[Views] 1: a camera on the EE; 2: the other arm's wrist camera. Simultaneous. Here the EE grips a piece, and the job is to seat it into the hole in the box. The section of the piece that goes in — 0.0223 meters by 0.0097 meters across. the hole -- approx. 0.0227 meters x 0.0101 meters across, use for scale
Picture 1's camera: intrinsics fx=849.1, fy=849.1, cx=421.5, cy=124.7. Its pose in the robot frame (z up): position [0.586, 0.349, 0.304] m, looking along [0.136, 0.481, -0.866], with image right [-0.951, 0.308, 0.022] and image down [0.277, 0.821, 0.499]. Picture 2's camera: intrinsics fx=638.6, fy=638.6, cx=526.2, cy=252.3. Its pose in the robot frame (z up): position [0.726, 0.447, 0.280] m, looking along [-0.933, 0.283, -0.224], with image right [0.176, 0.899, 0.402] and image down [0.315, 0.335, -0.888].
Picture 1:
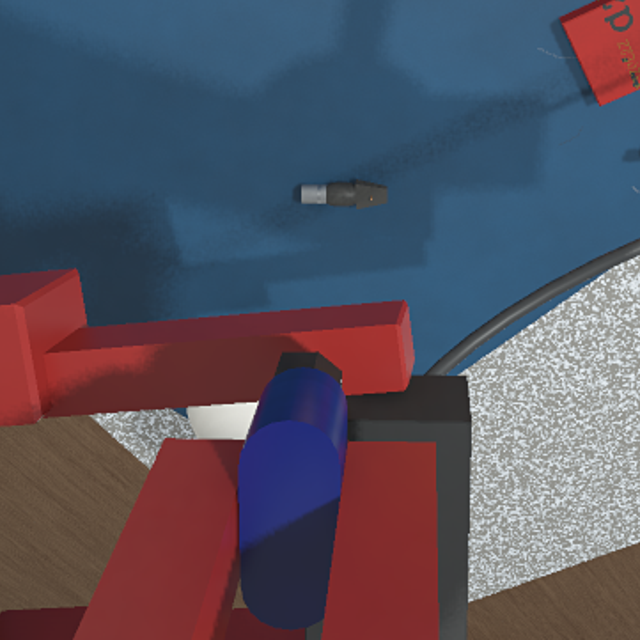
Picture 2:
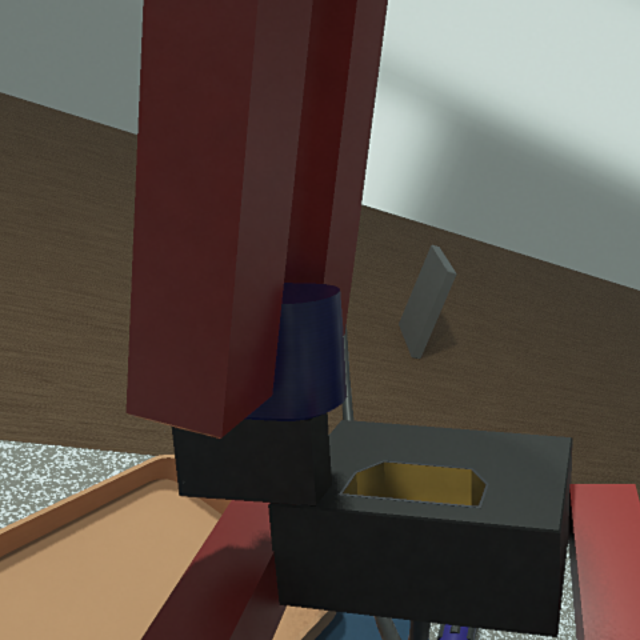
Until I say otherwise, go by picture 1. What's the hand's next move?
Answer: Swing the piece's rear end 2° left, pivoting on its leading end. Move the piece 11.8 mm right and 21.6 mm farther from the camera. Then slide it straight in.
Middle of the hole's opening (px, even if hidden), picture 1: (358, 541)
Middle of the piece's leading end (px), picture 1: (312, 416)
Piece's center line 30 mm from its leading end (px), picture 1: (291, 518)
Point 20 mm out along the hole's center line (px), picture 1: (346, 624)
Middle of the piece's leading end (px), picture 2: (263, 485)
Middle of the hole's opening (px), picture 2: (418, 482)
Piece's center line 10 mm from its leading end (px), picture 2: (258, 427)
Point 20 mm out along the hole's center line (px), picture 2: (415, 371)
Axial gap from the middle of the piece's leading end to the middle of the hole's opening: 2.0 mm
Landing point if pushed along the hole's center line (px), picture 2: (264, 496)
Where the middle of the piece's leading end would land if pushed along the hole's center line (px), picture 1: (314, 410)
